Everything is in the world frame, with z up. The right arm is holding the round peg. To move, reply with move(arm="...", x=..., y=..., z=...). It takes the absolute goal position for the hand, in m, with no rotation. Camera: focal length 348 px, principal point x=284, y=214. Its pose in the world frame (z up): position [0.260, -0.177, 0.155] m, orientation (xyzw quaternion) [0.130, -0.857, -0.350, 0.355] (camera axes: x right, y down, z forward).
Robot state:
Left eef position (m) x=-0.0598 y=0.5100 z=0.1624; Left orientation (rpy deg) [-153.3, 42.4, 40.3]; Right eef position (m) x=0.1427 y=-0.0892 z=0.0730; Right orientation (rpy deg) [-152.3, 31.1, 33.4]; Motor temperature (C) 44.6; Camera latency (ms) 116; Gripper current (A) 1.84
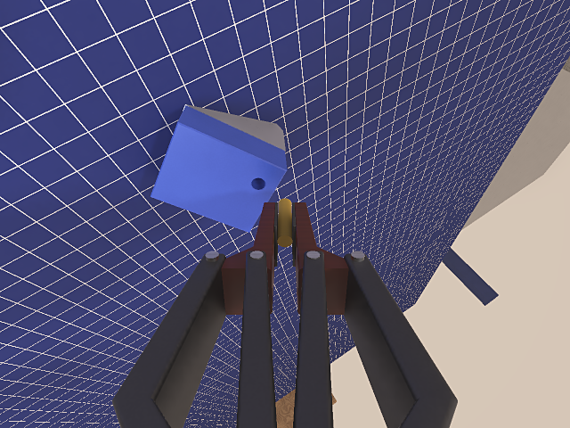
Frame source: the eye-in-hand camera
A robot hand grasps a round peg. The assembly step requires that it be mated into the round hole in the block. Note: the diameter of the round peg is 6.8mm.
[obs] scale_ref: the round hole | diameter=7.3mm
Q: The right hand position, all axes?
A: x=0.1427 y=-0.0892 z=0.0730
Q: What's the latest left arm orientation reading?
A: [-153.3, 42.4, 40.3]
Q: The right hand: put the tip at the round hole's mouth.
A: move(arm="right", x=0.1489, y=-0.0875, z=0.0560)
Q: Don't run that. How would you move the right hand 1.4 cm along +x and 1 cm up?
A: move(arm="right", x=0.1567, y=-0.0892, z=0.0830)
